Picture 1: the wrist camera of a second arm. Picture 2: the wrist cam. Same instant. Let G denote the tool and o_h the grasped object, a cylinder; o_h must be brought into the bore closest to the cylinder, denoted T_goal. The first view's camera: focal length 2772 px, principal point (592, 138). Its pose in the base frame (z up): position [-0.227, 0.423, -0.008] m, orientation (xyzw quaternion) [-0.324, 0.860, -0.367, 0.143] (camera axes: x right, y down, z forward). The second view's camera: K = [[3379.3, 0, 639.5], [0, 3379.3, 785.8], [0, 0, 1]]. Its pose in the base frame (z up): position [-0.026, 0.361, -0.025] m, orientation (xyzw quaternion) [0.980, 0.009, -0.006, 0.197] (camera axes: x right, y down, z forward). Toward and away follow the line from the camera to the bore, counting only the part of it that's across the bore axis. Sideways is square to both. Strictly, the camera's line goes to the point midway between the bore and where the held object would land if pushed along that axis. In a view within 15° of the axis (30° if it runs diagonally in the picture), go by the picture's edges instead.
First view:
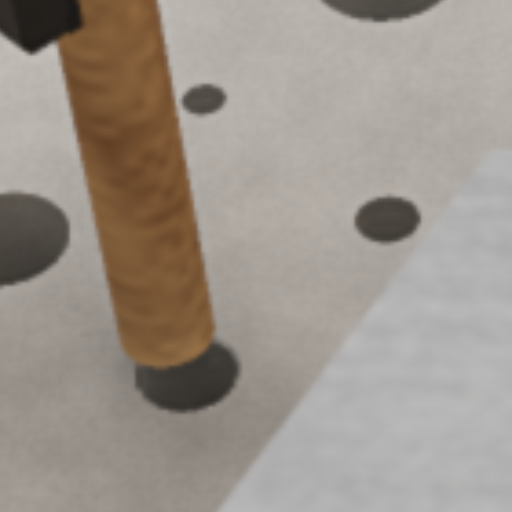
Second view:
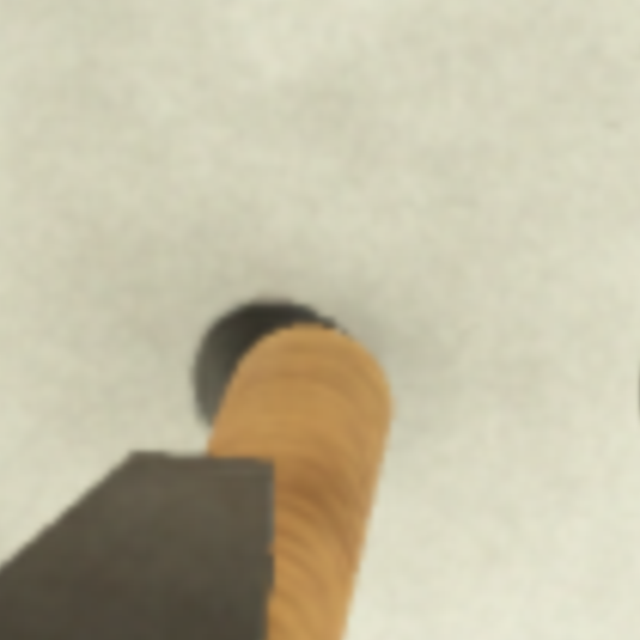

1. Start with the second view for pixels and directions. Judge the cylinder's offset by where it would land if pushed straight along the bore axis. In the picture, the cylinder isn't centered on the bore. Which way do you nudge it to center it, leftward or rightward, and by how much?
Leftward, 2.7 mm

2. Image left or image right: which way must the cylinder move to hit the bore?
Image left
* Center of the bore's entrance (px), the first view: (187, 372)
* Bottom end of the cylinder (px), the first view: (167, 331)
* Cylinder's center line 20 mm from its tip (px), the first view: (142, 205)
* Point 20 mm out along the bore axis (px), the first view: (167, 249)
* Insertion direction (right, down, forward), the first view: [0.01, 0.72, 0.69]
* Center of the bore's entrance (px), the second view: (275, 383)
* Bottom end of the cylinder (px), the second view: (310, 406)
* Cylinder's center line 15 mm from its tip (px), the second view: (290, 473)
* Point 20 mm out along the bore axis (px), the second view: (238, 473)
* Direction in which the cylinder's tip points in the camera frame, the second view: [-0.01, -0.38, 0.92]
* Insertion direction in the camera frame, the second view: [0.01, -0.39, 0.92]
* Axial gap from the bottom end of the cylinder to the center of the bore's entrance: 4.6 mm
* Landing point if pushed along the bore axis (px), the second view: (318, 386)
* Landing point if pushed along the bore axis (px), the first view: (171, 358)
